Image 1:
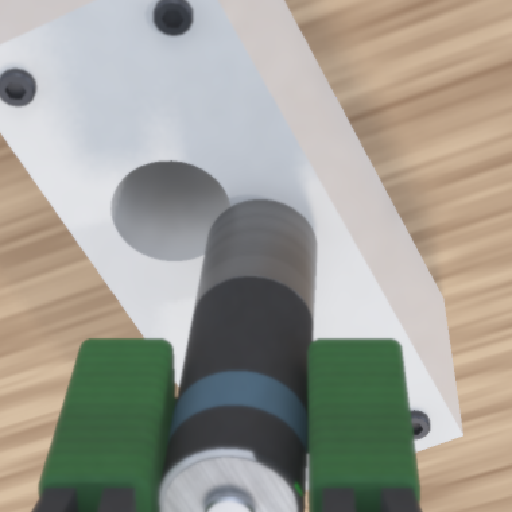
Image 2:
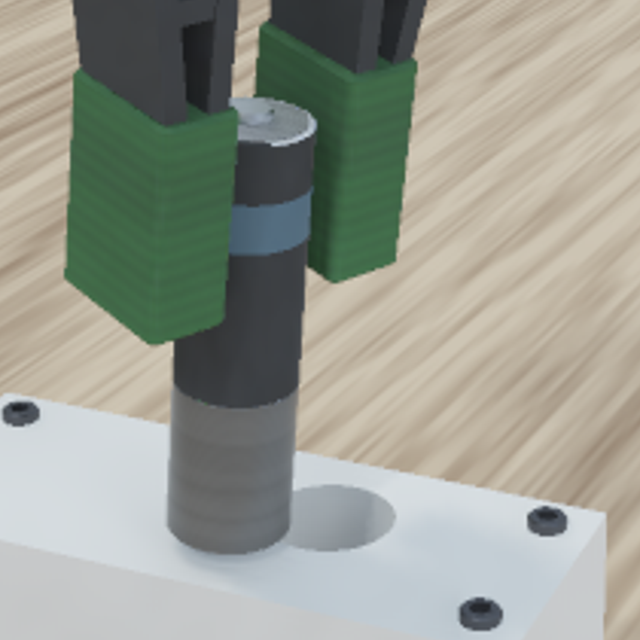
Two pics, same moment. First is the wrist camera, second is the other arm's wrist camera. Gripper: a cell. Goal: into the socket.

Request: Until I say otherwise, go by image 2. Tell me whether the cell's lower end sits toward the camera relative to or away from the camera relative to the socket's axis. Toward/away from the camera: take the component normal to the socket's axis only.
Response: Toward
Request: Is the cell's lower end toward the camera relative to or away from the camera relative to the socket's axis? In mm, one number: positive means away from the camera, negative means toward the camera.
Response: -4.0
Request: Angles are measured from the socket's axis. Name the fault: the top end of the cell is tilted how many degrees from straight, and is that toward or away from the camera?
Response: 2 degrees toward the camera
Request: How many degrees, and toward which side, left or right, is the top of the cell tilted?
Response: 4 degrees, right
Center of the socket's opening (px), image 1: x=171, y=212
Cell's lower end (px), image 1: x=262, y=246
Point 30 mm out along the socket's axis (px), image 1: x=148, y=361
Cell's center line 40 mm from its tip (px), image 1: x=238, y=443
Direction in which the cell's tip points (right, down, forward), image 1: [0.03, -0.49, 0.87]
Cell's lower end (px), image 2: x=228, y=523
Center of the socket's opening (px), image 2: x=329, y=517
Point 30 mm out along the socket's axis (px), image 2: x=327, y=280
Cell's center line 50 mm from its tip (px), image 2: x=250, y=118
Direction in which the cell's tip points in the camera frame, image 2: [-0.07, 0.95, 0.32]
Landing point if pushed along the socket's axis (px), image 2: x=228, y=537
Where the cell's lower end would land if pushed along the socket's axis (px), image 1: x=262, y=238
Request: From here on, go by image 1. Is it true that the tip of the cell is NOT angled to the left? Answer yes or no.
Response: yes
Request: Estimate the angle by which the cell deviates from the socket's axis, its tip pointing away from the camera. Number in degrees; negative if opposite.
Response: 4
